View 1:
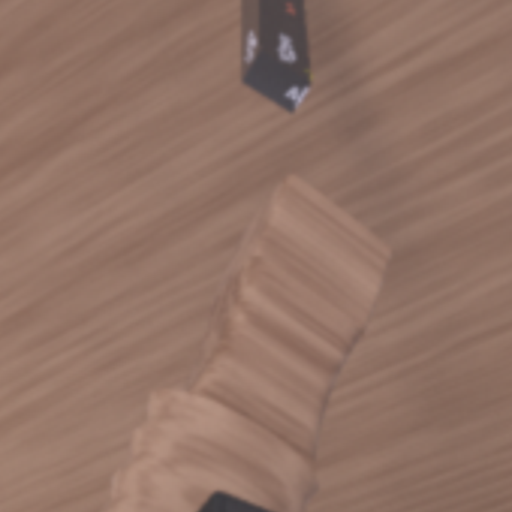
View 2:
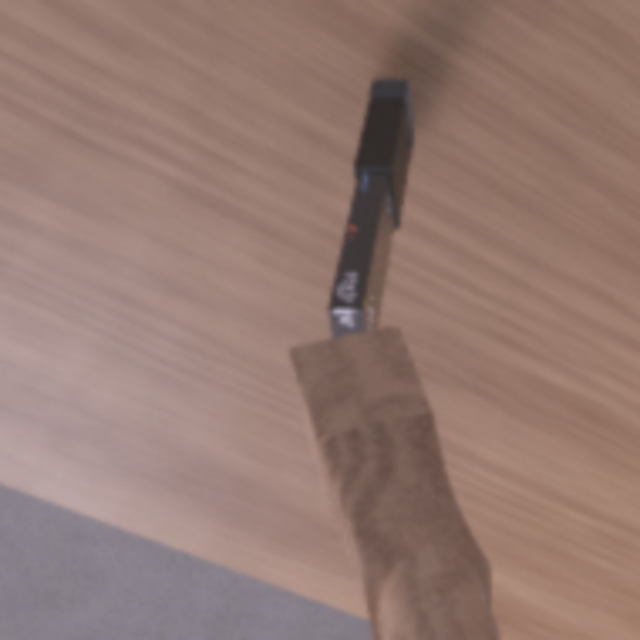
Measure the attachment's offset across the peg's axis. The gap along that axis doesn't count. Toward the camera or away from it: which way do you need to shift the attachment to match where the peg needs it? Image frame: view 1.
Toward

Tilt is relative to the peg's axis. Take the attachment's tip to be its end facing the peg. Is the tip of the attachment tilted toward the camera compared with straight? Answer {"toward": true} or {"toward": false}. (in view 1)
{"toward": true}

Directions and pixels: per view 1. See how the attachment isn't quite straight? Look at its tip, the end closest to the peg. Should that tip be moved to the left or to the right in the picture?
Left

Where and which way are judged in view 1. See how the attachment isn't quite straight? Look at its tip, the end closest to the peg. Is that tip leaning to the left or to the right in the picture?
Right

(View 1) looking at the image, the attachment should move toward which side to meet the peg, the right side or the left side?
the left side

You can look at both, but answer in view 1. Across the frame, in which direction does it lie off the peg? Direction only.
right

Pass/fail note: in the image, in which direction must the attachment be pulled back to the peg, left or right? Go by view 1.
Left
